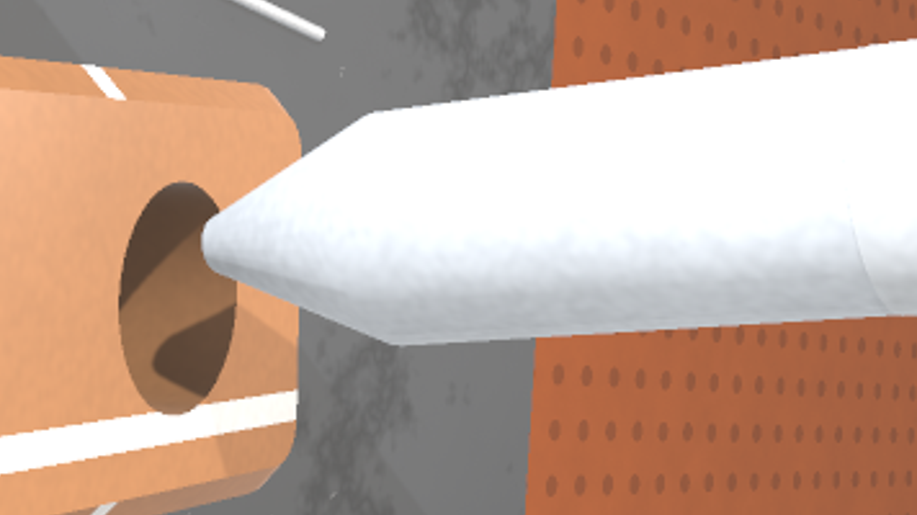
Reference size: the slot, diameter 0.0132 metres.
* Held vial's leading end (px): (217, 245)
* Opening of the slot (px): (180, 298)
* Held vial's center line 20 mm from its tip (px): (552, 212)
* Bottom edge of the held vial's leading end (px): (219, 272)
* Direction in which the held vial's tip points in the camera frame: [-0.82, 0.12, 0.56]
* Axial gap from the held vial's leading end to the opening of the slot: 4 mm
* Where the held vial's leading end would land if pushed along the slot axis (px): (161, 243)
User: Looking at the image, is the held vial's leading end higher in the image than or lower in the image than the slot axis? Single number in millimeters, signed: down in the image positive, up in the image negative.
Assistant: -3
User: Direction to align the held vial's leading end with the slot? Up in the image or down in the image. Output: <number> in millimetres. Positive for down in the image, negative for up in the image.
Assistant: 3
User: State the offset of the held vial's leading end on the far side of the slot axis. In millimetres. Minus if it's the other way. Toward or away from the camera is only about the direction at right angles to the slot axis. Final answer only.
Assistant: -2
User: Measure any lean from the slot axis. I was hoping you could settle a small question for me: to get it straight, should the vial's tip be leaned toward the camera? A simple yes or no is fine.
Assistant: Yes
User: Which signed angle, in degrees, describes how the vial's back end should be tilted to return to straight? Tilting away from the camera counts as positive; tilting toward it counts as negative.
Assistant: +5°
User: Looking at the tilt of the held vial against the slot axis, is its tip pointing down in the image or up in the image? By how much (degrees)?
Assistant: 6 degrees down
